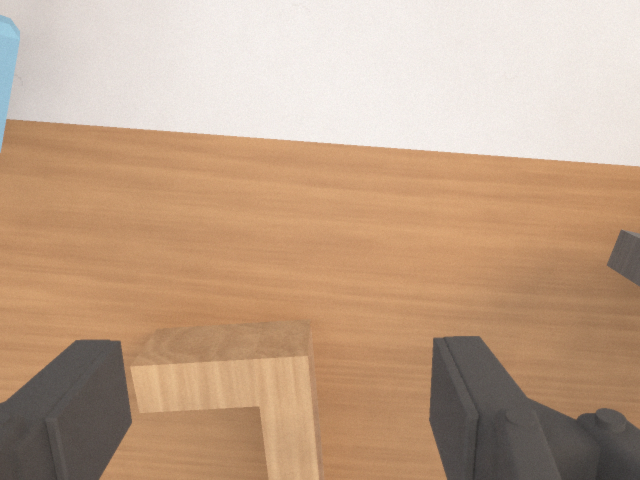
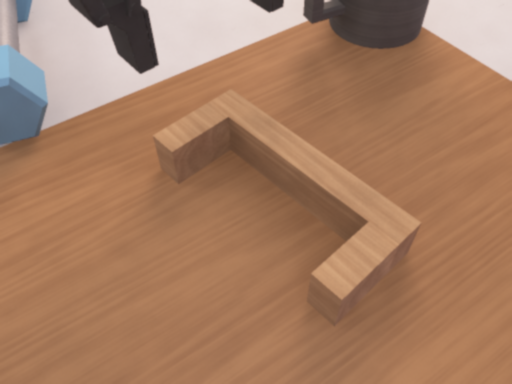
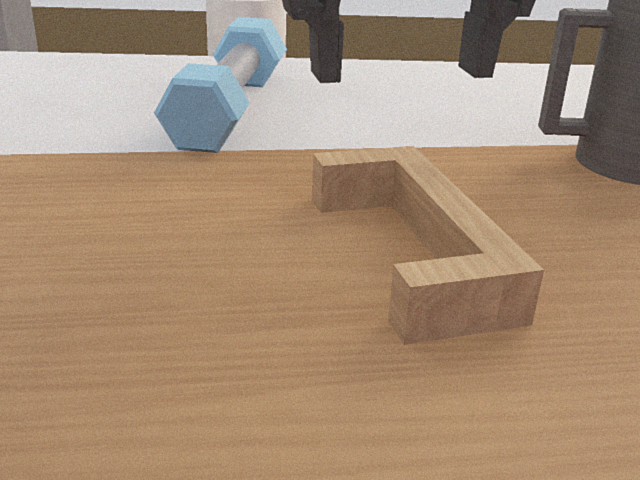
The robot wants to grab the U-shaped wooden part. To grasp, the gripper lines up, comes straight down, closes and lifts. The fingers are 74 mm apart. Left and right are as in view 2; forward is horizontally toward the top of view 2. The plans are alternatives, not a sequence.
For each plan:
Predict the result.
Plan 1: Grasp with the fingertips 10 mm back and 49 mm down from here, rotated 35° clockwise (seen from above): It slips out as the fingers close.
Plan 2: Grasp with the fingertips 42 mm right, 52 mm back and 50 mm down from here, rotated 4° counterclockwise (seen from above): It's held firmly, and lifts cleanly.
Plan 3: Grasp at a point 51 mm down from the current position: The fingers miss it, and close on air.
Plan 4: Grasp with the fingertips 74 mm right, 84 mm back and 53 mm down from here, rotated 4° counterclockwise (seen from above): It's held firmly, and lifts cleanly.
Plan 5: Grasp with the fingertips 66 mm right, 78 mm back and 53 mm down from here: It's held firmly, and lifts cleanly.
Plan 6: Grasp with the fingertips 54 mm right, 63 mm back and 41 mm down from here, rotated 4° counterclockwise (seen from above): It's held firmly, and lifts cleanly.
